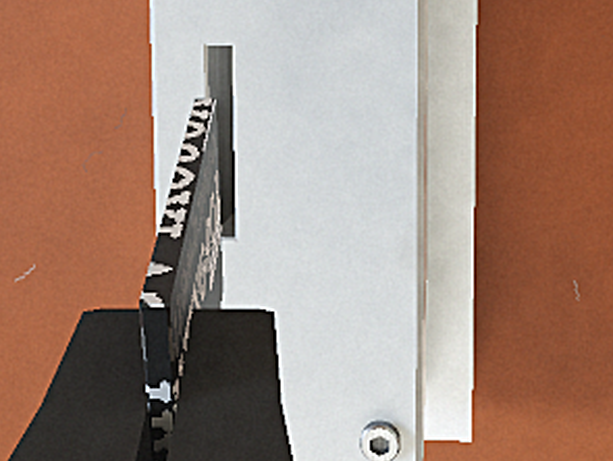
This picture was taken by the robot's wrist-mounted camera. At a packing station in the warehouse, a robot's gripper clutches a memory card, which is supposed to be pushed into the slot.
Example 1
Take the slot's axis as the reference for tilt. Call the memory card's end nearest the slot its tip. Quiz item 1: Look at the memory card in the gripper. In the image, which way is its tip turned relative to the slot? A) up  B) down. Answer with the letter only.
A
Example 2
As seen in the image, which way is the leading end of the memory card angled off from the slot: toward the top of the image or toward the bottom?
top
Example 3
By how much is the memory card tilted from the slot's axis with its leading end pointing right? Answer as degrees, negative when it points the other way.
-8
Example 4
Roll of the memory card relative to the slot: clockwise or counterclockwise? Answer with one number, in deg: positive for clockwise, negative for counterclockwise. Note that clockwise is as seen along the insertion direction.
2
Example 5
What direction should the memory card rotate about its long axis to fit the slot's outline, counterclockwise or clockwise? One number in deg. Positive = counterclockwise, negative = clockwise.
2
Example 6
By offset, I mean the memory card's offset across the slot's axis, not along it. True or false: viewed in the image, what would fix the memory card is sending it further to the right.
False
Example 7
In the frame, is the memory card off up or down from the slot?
down
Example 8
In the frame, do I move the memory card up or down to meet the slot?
up
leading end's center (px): [210, 198]
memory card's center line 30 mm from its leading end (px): [168, 413]
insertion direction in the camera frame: [0.11, -0.11, 0.99]
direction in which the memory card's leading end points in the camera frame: [-0.03, -0.42, 0.91]
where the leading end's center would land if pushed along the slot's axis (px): [249, 161]
